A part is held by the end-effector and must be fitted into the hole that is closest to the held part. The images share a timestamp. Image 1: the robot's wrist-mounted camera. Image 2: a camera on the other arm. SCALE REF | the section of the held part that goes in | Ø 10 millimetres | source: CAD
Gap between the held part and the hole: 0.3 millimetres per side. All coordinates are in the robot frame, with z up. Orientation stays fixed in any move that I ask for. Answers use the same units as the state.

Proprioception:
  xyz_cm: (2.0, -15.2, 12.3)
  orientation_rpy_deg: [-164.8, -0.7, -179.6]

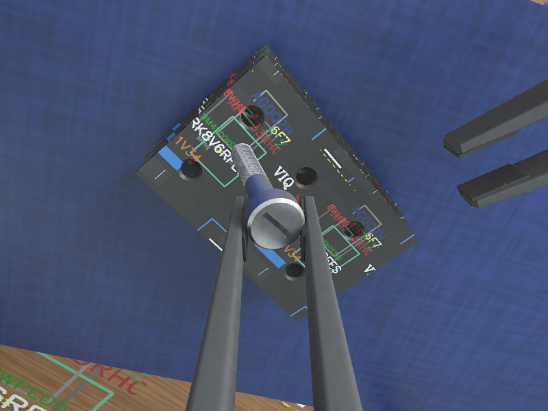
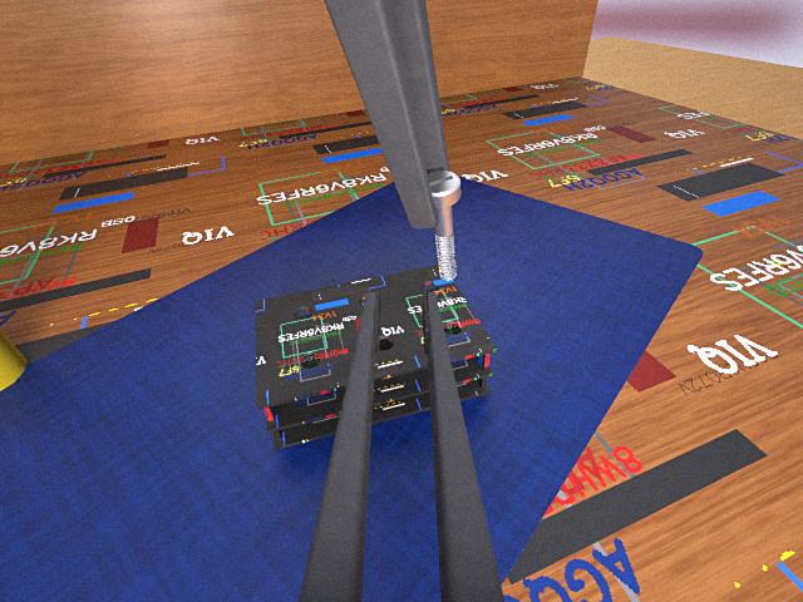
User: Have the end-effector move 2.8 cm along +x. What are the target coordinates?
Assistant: (4.8, -15.2, 12.3)
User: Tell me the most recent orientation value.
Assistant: [-164.8, -0.7, -179.6]
